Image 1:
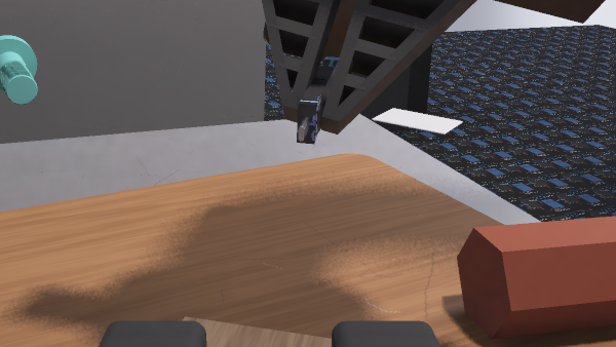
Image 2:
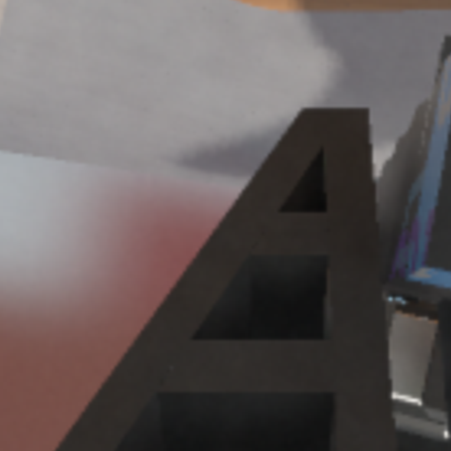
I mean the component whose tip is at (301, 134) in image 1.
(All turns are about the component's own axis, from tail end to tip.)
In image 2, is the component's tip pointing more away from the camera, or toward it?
away
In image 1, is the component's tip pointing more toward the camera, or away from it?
toward
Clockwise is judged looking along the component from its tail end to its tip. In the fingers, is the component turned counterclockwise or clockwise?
clockwise
